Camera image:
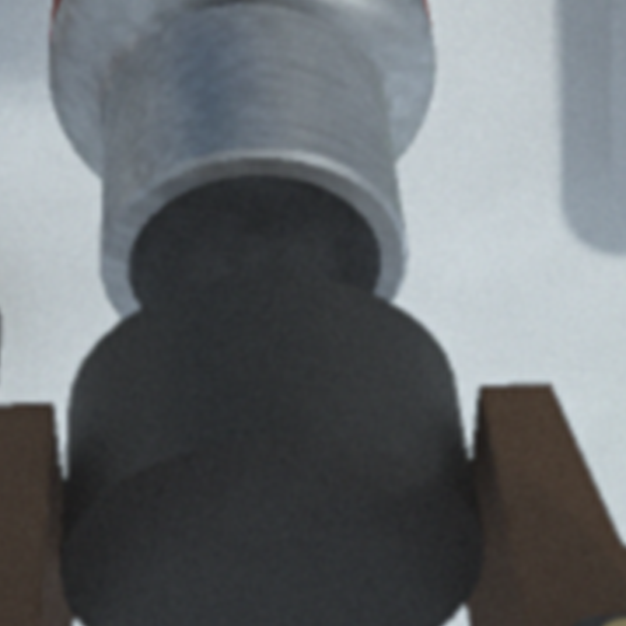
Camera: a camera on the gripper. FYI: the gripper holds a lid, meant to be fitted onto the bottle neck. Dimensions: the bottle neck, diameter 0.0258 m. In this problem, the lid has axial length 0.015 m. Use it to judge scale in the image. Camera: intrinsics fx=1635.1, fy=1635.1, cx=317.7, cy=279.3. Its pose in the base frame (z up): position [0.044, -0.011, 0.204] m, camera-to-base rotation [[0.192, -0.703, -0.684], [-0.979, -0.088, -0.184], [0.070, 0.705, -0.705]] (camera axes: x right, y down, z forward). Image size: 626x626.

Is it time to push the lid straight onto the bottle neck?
Yes. It's lined up and straight, so push it straight on.
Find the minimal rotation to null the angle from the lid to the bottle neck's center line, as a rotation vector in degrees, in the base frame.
[0, 0, 0]
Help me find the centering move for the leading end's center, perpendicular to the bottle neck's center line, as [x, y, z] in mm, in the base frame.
[0.0, 0.0, 0.0]
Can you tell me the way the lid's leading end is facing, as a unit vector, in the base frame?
[0.00, 0.00, -1.00]
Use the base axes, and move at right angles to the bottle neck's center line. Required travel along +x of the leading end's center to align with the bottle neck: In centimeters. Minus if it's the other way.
0.00
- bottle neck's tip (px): (255, 270)
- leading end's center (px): (263, 409)
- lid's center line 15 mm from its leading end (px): (273, 572)
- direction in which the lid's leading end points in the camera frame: [-0.07, -0.71, 0.71]
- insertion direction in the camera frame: [-0.07, -0.71, 0.71]
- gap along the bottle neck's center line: 1.52 cm
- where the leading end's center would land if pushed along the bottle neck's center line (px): (255, 270)
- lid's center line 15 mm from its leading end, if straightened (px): (273, 572)
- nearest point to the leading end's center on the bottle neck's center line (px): (263, 409)
